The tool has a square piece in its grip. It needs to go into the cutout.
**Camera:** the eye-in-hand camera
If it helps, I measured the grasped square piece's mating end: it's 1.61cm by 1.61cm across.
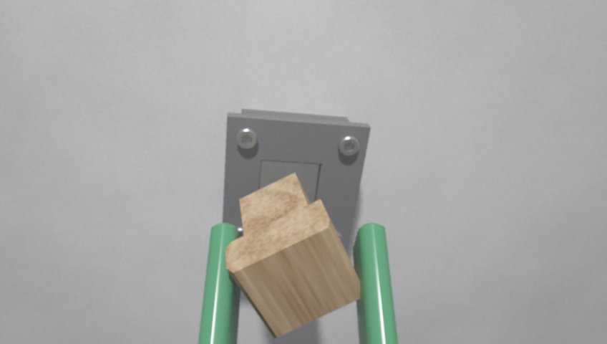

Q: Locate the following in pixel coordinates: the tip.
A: [280, 209]
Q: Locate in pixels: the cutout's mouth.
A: [289, 189]
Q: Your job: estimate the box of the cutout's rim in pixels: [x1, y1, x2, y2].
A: [257, 161, 321, 216]
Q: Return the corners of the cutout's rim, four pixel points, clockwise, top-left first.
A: [261, 161], [321, 164], [314, 216], [257, 213]
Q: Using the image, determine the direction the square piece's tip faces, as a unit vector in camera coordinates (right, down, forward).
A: [-0.18, -0.43, 0.88]
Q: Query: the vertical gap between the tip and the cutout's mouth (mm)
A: 8
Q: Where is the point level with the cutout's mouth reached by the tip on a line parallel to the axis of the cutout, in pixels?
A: [278, 194]
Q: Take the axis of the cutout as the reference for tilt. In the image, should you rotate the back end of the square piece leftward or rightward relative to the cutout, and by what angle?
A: Leftward, 5°
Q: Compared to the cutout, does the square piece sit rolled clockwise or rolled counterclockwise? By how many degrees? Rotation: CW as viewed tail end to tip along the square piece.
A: 30° counterclockwise
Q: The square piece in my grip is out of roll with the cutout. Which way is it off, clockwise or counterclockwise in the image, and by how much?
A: Counterclockwise, by 30°.
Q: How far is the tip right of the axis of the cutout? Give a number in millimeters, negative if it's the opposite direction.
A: -3
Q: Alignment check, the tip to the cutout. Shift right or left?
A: Right
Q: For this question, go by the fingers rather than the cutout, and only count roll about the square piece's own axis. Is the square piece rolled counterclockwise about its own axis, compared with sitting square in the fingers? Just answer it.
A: Yes
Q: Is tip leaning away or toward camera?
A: toward
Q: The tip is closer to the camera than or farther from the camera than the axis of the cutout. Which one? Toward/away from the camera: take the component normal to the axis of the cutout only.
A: Farther
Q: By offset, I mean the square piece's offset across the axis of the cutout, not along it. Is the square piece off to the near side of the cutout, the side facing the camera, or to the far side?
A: far
